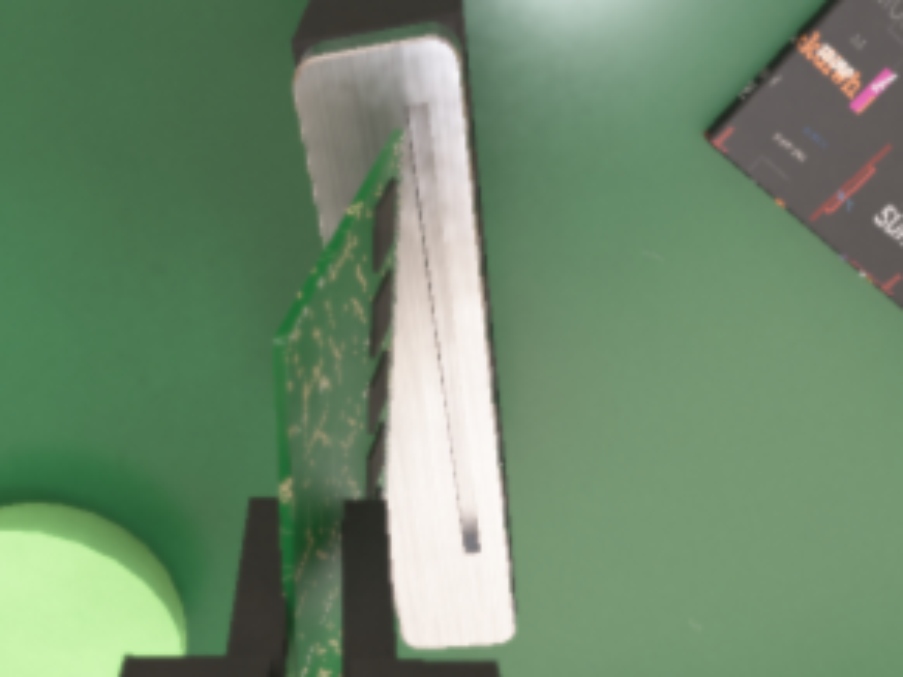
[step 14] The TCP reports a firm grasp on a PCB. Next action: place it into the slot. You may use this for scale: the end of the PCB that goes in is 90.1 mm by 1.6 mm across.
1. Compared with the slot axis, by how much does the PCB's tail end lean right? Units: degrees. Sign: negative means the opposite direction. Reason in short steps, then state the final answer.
Leading end at (388, 387)
50 mm back along its center line: (315, 574)
If it were straight, that would be at (372, 574)
The difference has a component of 57.1 px left
At about 7.04 px/mm, that's 57.1 / 7.04 = 8.1 mm
Its tail end leans asin(8.1 / 50) = 9° that way, so its leading end points right
Answer: -9
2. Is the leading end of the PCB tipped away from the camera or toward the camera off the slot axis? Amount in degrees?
1° toward
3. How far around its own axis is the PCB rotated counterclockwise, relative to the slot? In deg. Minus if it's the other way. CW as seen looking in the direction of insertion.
-11
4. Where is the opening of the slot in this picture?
(449, 364)
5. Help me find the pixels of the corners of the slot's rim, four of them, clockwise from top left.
(404, 108), (428, 104), (481, 551), (464, 553)
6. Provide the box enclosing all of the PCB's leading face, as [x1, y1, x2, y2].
[376, 142, 404, 563]
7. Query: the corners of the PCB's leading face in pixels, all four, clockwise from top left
(394, 142), (404, 143), (383, 563), (376, 562)
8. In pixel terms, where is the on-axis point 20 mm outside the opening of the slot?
(449, 425)
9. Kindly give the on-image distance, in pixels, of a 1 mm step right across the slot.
5.5
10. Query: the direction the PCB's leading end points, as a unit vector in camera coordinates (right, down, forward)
[0.25, -0.66, 0.71]
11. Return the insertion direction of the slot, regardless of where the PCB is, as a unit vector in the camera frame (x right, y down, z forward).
[0.09, -0.65, 0.75]
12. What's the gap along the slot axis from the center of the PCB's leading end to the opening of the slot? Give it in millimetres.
8.3 mm
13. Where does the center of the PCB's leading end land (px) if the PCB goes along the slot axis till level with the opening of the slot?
(390, 363)
